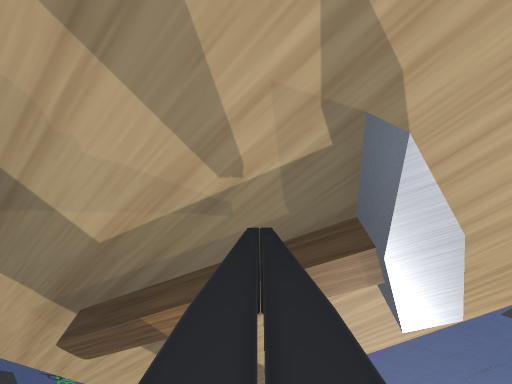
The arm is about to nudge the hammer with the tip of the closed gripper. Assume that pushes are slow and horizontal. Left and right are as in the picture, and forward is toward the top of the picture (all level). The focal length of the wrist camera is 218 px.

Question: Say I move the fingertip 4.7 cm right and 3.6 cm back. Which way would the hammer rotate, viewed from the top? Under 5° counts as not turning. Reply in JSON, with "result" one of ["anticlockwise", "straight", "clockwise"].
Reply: {"result": "anticlockwise"}

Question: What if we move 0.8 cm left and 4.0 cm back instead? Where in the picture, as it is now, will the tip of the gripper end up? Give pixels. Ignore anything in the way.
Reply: [243, 292]

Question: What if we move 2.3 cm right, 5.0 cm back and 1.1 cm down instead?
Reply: [297, 285]
